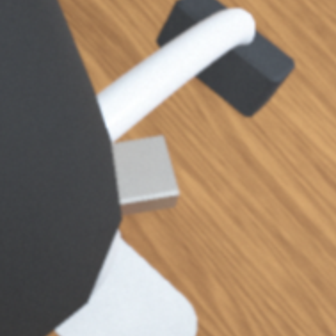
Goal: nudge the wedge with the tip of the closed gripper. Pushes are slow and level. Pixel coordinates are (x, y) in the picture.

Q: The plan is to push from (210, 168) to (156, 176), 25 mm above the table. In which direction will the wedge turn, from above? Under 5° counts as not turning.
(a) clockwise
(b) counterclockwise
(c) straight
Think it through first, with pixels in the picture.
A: In the picture, it goes mostly left.
The center of mass is at (133, 182).
The push's line passes through the center of mass.
Pushing left, through the center of mass, slides it with almost no turn.
Answer: c
